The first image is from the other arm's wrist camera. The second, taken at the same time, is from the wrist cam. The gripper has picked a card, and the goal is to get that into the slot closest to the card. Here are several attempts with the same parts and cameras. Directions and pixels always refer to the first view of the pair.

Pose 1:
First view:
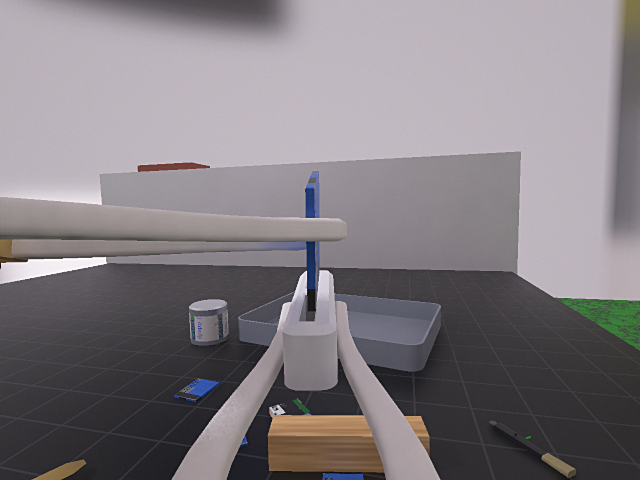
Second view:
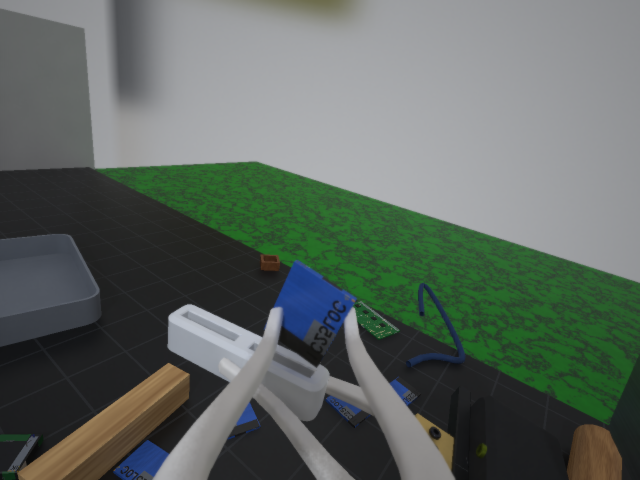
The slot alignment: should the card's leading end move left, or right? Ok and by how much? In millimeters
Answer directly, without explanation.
left, 1.6 mm
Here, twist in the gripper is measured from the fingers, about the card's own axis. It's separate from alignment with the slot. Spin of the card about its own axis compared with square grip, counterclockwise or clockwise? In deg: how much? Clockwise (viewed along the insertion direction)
clockwise, 26°
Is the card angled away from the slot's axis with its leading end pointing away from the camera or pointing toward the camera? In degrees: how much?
away, 13°
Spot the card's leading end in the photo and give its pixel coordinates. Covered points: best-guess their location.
(314, 289)
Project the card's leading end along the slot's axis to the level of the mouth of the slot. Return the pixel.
(314, 307)

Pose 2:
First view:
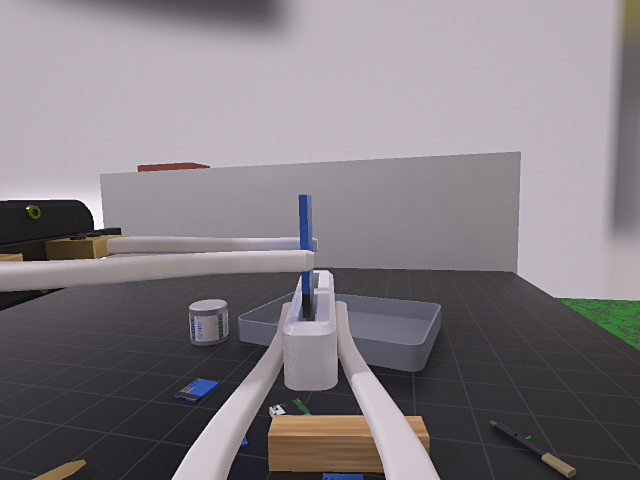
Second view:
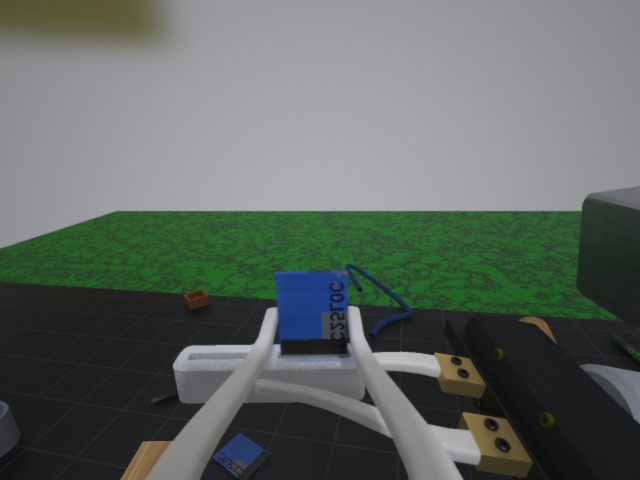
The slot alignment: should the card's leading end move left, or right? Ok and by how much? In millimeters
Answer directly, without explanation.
0.0 mm
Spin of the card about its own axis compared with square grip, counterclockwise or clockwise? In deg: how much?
0°
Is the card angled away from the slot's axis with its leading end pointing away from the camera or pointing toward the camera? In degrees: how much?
0°
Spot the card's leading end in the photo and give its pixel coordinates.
(309, 304)
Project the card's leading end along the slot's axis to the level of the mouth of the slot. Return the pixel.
(309, 305)

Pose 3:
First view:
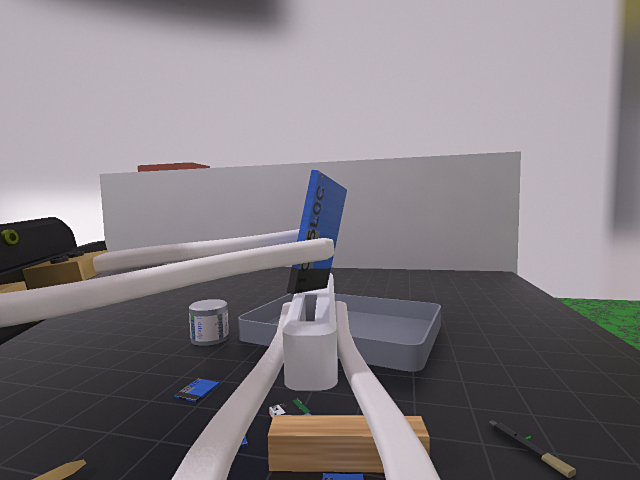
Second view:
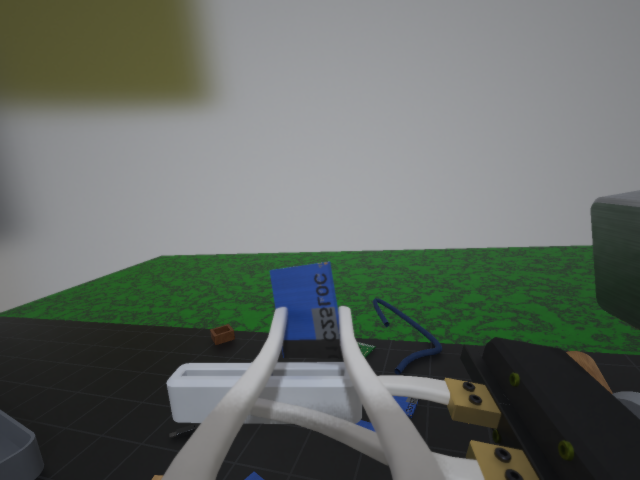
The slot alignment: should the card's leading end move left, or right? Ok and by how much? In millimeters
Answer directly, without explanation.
left, 0.1 mm
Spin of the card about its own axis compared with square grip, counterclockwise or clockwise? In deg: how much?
clockwise, 28°
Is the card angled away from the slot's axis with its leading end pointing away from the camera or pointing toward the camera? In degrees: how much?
toward, 6°
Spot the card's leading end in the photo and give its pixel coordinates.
(308, 290)
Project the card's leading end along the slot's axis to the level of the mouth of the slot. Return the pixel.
(309, 308)
